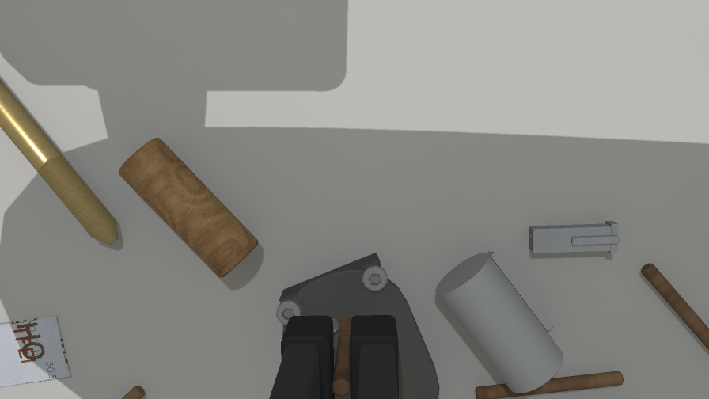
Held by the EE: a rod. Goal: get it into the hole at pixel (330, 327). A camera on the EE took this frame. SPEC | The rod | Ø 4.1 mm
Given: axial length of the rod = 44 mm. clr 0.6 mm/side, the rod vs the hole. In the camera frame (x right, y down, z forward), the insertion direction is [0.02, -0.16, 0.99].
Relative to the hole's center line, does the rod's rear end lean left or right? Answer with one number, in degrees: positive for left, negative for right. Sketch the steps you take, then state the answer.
Tip at (347, 321)
30 mm back along its center line: (343, 364)
If it were straight, that would be at (343, 364)
The difference has a component of 0.0 px left
At about 4.21 px/mm, that's 0.0 / 4.21 = 0.0 mm
Its rear end leans asin(0.0 / 30) = 0° that way
=> 0
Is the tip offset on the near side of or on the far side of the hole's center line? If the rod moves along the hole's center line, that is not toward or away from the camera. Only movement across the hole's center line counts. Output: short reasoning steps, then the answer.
Tip at (347, 321), hole at (330, 327)
Gap along the axis ≈ 0.2 mm
Pushed straight in, it lands at (347, 321)
Its miss has a component of 7.6 px to the near side
Scale that way ≈ 3.41 px/mm
Offset = 7.6 / 3.41 = 2.2 mm
=> near side
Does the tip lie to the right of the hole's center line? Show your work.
Tip at (347, 321), hole at (330, 327)
Gap along the axis ≈ 0.2 mm
Pushed straight in, it lands at (347, 321)
Its miss has a component of 16.7 px right
Scale that way ≈ 3.57 px/mm
Offset = 16.7 / 3.57 = 4.7 mm
=> yes
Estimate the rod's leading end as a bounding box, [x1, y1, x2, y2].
[342, 316, 352, 327]
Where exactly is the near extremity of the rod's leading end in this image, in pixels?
(348, 316)
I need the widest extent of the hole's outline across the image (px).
19
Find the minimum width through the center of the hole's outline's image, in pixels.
18
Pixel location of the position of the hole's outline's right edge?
(339, 328)
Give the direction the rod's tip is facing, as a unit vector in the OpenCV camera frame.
[0.02, -0.16, 0.99]
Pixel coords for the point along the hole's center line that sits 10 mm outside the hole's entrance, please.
(327, 340)
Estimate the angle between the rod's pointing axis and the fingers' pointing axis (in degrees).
0
